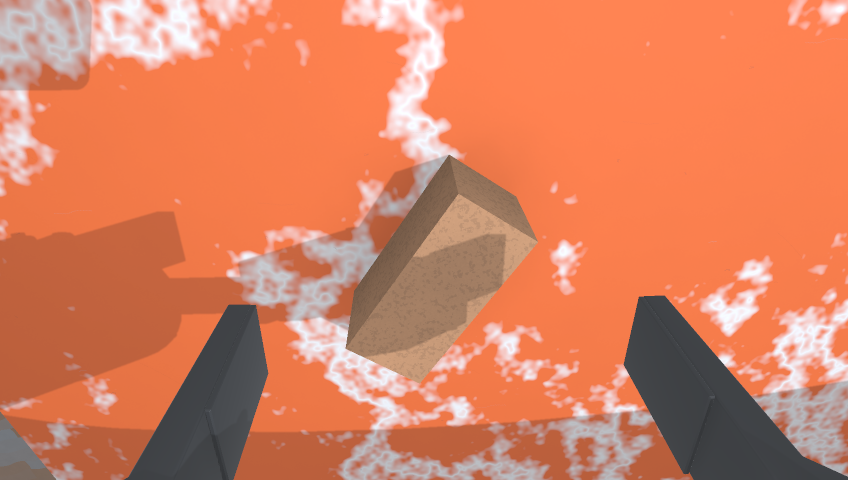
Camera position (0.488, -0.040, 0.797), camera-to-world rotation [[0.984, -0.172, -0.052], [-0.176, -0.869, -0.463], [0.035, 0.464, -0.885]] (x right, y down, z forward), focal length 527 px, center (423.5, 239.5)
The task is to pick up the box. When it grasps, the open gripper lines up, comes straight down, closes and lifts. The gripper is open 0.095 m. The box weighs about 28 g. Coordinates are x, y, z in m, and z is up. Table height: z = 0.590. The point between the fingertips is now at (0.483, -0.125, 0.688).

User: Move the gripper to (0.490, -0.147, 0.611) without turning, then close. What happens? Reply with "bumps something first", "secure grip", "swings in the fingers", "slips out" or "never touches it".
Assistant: secure grip
